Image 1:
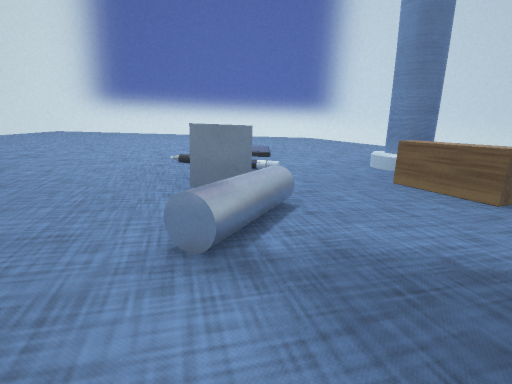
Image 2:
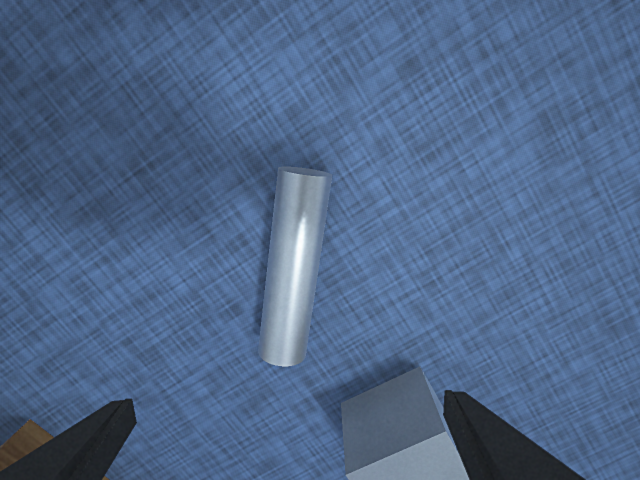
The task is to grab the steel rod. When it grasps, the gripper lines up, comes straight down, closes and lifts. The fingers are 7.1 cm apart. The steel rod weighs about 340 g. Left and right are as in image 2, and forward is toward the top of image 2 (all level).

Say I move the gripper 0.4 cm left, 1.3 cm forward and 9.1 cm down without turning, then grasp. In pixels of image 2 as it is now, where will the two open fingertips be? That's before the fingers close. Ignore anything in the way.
(213, 243) and (377, 238)

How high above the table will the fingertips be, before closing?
2.7 cm

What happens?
The fingers miss it, and close on air.
